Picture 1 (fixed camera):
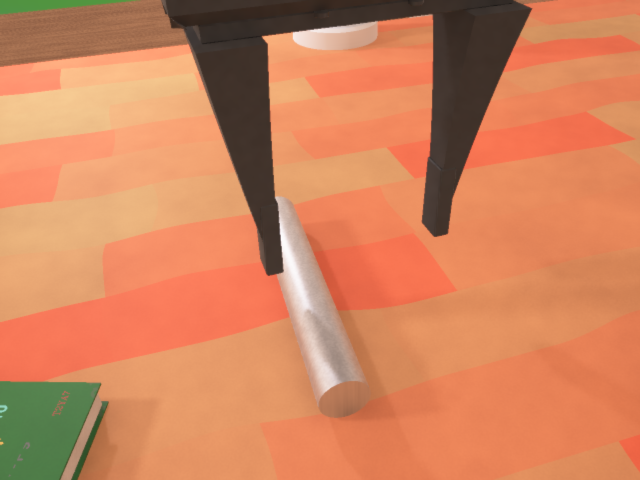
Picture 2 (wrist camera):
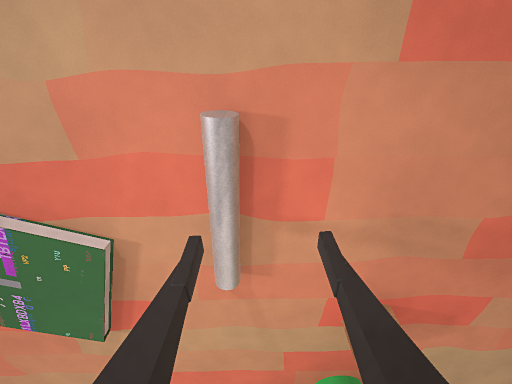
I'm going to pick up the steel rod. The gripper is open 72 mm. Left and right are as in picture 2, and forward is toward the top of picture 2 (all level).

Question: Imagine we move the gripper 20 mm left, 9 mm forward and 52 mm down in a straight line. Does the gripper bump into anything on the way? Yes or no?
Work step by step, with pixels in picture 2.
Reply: Path of the gripper's tip: [260, 241] to [233, 188]
Height above the table: 33 mm to -18 mm
After 37 mm, a finger hits the table at [181, 198].
Answer: Yes
